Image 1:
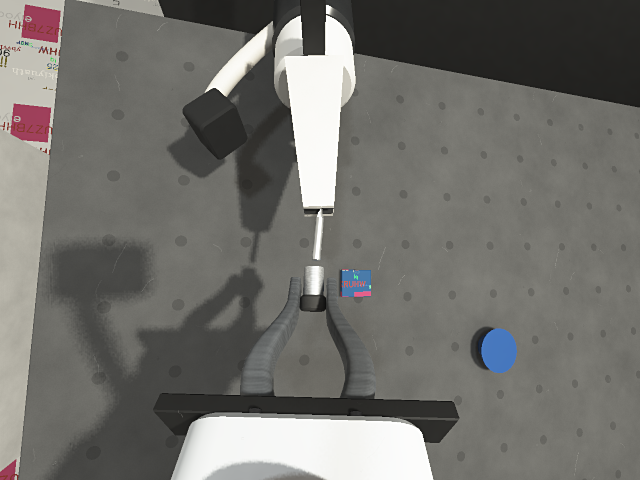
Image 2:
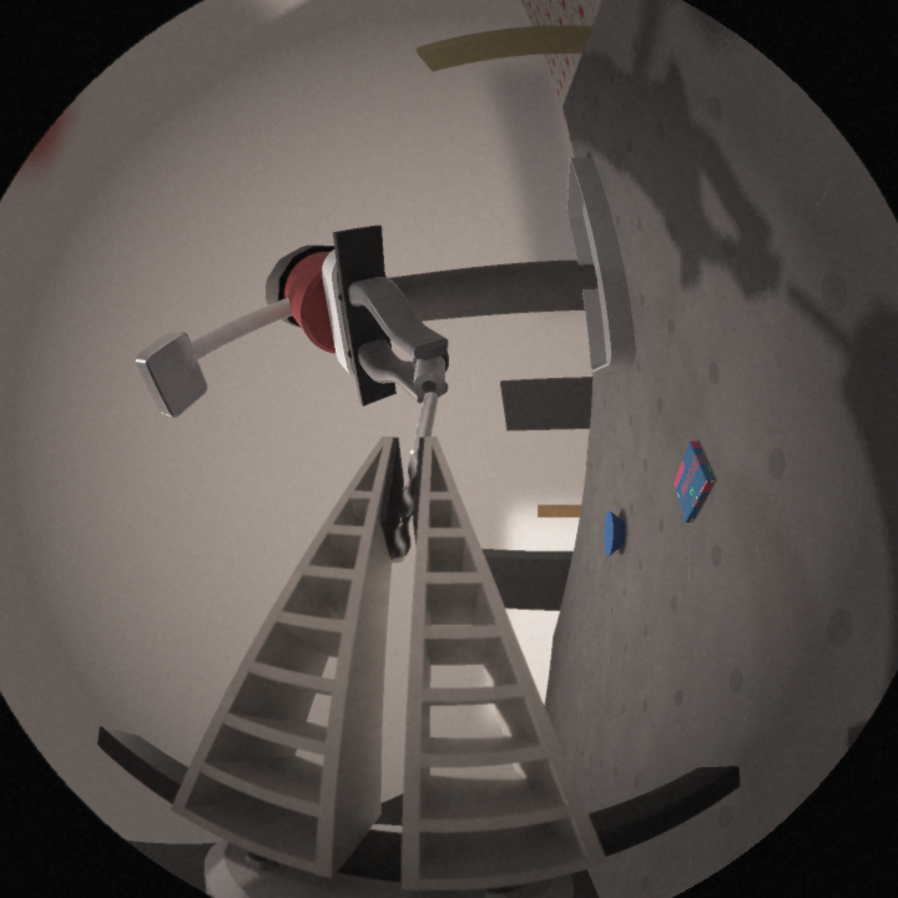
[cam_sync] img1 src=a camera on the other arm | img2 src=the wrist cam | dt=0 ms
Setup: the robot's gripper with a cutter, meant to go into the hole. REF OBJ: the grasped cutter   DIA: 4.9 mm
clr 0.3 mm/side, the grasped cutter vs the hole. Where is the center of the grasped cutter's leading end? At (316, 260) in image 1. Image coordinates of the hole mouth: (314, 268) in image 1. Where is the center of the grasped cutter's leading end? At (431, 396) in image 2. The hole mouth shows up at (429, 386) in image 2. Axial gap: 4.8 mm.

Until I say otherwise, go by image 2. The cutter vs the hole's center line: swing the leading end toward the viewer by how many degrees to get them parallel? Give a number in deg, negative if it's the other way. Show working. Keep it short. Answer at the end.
If it were straight, the cutter would be seen about 36° from end-on
It's seen about 40° from end-on
Its rear end leans 40 - 36 = 4° away from the viewer, so its leading end points toward the viewer
Final answer: -4
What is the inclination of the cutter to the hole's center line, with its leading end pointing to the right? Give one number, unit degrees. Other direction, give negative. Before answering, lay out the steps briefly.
Leading end at (431, 396)
50 mm back along its center line: (404, 527)
If it were straight, that would be at (426, 522)
The difference has a component of 22.1 px to the left
At about 4.14 px/mm, that's 22.1 / 4.14 = 5.3 mm
Its rear end leans asin(5.3 / 50) = 6° that way, so its leading end points to the right
Final answer: +6
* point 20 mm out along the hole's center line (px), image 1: (315, 235)
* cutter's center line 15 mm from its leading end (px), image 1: (318, 235)
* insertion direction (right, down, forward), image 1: [-0.02, 0.95, -0.32]
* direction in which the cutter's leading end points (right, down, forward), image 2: [0.11, -0.74, 0.66]
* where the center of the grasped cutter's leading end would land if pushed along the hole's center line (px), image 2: (431, 389)
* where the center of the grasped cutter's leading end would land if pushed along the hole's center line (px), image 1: (315, 268)
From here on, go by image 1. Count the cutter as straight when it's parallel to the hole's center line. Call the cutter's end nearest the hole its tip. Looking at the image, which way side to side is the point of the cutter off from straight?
Left
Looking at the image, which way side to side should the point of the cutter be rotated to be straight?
Right
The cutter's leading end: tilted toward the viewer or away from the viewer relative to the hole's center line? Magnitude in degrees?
7° away
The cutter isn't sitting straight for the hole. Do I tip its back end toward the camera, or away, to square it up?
Away
